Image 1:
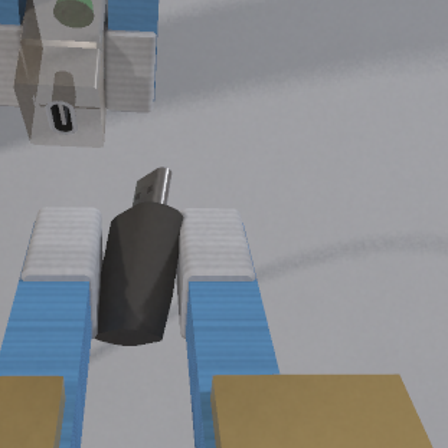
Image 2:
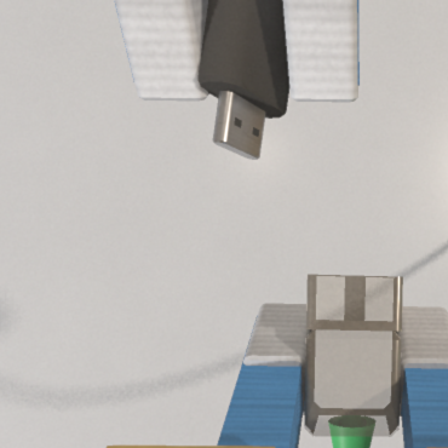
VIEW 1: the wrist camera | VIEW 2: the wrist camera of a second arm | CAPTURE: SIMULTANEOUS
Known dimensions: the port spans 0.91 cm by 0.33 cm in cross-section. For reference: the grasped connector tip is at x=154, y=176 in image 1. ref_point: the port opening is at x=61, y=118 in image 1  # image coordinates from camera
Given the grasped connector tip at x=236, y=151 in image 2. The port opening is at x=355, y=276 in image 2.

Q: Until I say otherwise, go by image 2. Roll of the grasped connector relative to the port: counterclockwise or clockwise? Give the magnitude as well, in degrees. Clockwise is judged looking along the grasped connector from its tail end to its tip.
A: 30° clockwise
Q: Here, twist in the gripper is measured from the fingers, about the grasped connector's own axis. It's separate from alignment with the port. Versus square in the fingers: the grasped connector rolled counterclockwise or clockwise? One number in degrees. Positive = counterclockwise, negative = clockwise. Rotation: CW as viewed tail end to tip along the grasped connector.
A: -29
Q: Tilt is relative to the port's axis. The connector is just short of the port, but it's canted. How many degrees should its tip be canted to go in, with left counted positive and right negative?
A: -7°
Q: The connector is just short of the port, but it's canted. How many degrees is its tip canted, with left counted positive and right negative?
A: +7°
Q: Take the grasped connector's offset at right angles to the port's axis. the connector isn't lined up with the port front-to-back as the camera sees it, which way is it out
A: forward, toward the camera
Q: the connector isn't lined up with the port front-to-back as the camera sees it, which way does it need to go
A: back, away from the camera
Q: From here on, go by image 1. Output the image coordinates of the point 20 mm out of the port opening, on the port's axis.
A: x=50, y=220
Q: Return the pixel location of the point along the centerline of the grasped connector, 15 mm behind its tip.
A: x=138, y=268
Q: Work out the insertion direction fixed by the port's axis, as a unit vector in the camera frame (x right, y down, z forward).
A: [0.02, -0.91, 0.41]
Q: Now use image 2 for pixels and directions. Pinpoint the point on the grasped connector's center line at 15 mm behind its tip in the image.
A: x=251, y=43
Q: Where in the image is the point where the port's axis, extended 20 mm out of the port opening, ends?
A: x=358, y=152
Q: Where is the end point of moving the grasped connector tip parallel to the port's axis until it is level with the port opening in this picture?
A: x=235, y=272
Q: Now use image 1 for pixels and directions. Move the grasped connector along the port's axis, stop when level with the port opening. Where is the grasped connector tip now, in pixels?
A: x=157, y=85
